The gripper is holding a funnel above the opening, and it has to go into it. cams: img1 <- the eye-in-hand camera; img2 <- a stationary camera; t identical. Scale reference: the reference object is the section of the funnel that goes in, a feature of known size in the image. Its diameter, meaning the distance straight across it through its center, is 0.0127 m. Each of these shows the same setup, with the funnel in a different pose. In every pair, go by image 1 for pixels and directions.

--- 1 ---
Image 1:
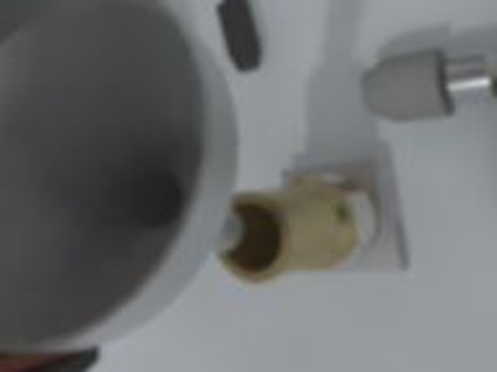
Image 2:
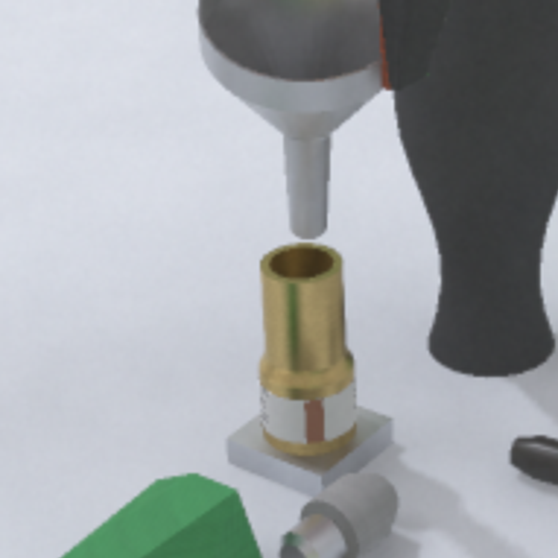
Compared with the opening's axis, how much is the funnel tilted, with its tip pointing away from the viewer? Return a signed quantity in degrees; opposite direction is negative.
16

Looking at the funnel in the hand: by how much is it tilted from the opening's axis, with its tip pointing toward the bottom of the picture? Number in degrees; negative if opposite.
11
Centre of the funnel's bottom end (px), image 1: [222, 228]
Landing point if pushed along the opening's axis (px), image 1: [249, 223]

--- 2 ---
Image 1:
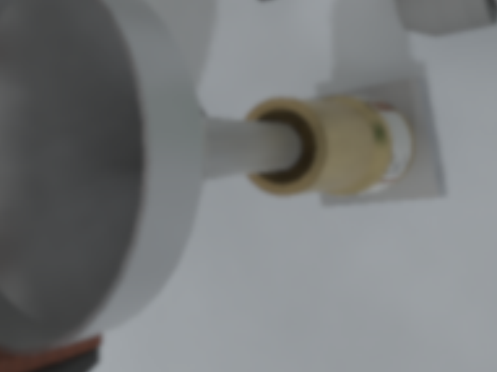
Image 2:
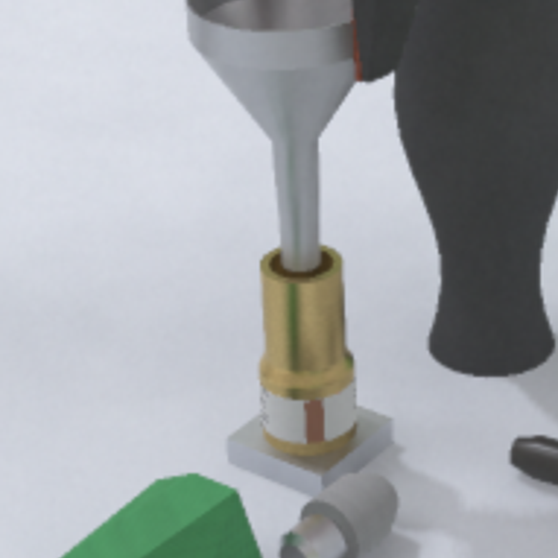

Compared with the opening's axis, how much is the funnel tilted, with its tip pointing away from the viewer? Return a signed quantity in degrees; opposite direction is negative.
0

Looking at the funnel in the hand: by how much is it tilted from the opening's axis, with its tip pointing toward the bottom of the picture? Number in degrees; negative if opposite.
0
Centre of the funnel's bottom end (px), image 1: [279, 146]
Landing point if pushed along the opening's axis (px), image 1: [280, 146]

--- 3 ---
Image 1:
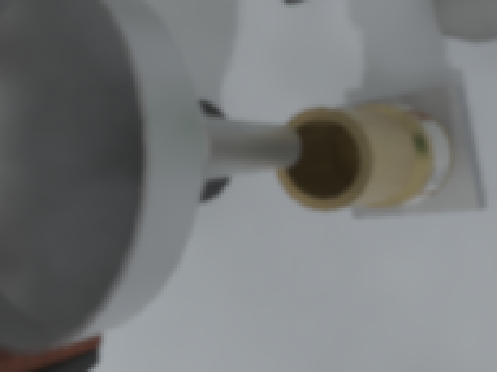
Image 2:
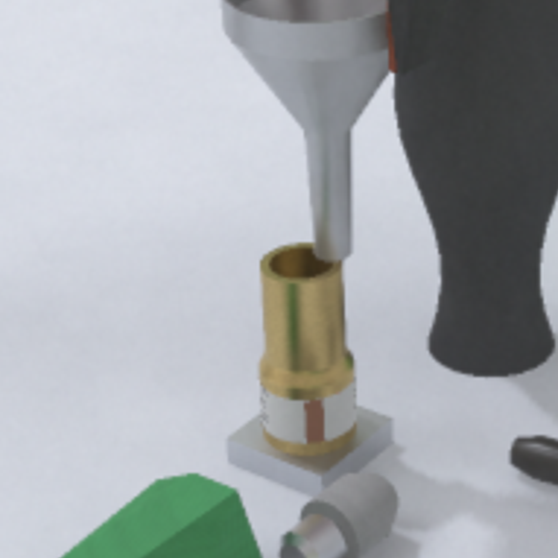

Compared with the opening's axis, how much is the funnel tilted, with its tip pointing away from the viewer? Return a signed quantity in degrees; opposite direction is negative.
0

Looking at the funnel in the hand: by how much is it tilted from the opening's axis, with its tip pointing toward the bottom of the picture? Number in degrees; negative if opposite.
0
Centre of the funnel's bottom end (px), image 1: [279, 146]
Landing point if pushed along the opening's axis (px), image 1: [280, 146]

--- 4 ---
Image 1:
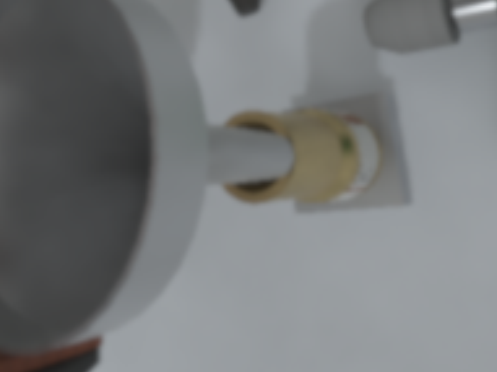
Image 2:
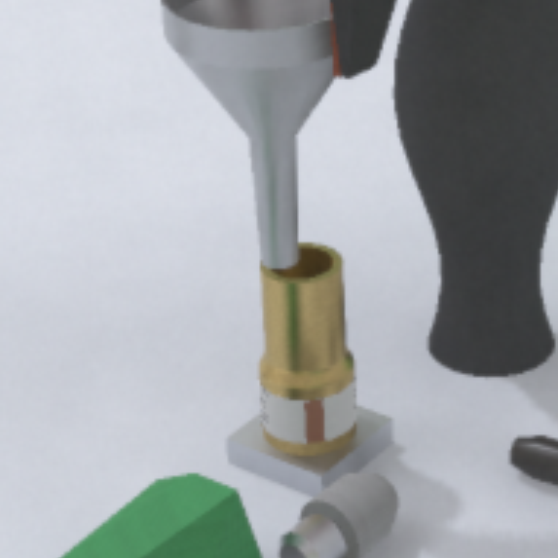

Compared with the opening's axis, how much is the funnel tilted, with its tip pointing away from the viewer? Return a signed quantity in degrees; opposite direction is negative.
1

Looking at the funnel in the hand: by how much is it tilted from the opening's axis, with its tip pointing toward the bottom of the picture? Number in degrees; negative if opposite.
1
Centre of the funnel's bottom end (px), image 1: [272, 155]
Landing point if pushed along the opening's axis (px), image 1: [282, 155]
